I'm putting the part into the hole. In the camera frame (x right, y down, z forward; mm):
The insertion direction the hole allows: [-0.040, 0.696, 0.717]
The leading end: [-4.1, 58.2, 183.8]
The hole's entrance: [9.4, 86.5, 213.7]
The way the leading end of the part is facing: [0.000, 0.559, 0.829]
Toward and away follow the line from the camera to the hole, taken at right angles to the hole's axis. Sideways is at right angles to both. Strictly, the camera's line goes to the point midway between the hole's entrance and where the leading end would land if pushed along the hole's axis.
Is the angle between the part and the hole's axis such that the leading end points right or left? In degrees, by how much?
right, 1.0°

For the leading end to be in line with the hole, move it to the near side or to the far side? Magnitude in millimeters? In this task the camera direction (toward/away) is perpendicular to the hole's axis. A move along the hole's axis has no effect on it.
far side, 2 mm

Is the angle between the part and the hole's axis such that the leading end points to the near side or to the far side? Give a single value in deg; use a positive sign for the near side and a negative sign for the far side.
-10.4

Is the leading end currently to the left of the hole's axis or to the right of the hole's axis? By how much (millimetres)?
left, 15 mm
